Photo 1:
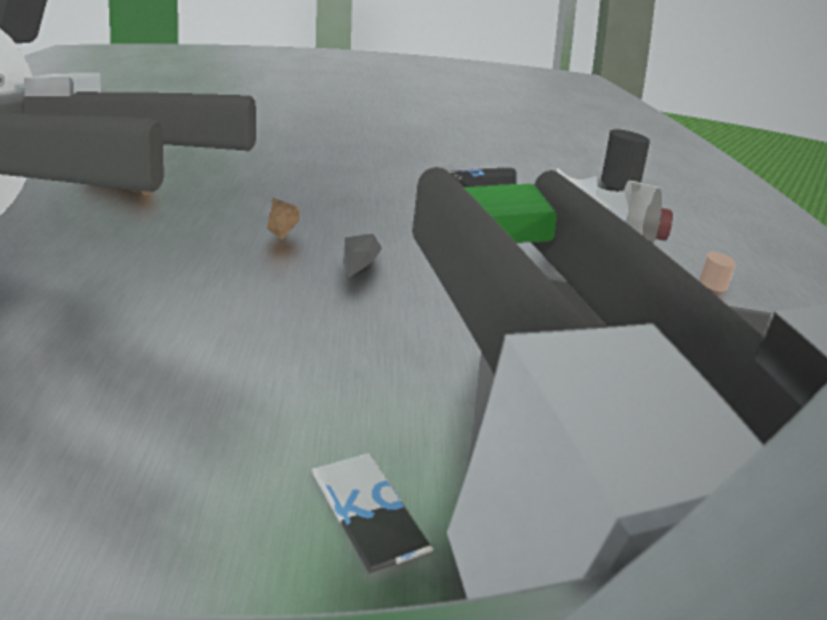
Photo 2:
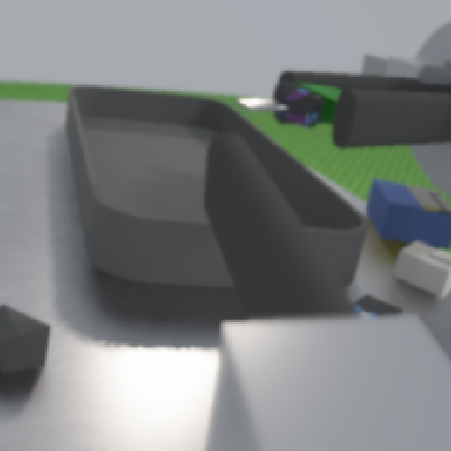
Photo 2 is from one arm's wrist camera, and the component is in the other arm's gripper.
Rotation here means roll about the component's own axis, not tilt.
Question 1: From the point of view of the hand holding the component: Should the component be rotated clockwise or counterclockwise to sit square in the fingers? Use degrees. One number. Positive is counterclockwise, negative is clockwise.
-5
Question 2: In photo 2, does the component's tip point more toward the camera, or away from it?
toward
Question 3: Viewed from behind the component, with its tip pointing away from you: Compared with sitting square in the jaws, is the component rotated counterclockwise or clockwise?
counterclockwise
